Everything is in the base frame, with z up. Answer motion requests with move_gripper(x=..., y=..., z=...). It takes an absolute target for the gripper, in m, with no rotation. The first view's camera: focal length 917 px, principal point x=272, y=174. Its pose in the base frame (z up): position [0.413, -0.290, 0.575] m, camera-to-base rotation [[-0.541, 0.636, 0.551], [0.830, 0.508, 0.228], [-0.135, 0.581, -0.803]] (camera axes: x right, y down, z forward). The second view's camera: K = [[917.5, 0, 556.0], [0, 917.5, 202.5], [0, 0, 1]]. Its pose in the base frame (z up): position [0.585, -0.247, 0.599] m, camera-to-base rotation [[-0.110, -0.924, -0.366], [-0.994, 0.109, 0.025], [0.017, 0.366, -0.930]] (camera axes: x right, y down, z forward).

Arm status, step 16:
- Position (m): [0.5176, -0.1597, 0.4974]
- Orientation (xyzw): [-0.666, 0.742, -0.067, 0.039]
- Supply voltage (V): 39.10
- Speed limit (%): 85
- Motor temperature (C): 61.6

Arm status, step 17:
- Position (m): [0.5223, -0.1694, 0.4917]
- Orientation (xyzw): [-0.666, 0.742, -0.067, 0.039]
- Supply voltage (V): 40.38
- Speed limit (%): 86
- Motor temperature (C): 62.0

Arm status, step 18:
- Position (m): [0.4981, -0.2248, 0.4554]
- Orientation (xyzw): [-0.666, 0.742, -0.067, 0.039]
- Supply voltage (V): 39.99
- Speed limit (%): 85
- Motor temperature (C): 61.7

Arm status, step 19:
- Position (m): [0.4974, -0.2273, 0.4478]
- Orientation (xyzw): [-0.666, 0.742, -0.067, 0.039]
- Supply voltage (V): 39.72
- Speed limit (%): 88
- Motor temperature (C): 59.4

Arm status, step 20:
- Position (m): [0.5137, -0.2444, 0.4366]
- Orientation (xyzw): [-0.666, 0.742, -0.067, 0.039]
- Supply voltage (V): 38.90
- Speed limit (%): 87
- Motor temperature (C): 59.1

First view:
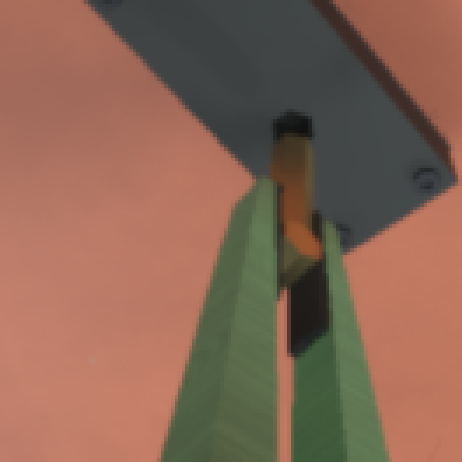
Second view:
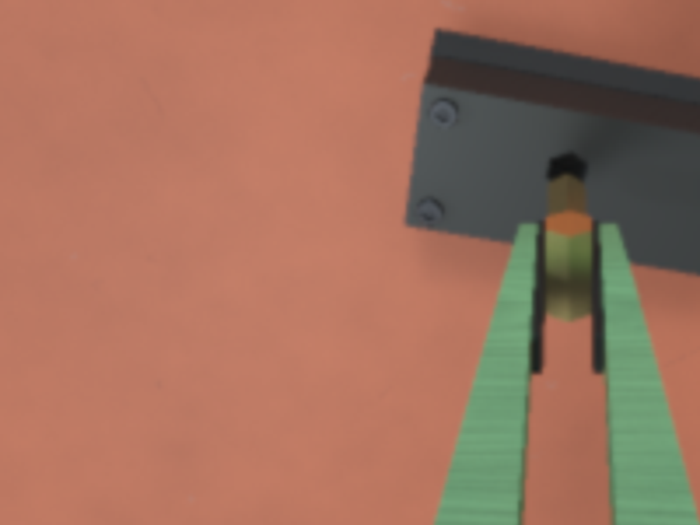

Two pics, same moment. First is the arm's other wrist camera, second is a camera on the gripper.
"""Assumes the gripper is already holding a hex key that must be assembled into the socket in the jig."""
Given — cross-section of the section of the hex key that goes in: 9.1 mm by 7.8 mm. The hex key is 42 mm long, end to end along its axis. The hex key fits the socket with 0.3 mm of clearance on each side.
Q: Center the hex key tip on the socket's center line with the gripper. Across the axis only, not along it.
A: move_gripper(x=0.5137, y=-0.2445, z=0.4366)

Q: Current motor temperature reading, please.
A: 59.1 C

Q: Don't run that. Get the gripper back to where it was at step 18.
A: move_gripper(x=0.4981, y=-0.2248, z=0.4554)

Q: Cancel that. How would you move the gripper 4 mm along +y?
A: move_gripper(x=0.5137, y=-0.2404, z=0.4366)
